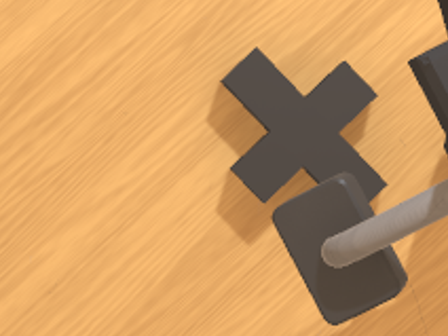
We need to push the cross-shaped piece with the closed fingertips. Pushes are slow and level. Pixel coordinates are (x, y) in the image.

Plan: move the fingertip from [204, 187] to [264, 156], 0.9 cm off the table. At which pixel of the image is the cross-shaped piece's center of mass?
[302, 132]

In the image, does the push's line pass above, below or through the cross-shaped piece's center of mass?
Through it

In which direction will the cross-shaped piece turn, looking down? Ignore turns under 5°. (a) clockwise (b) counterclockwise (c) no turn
c
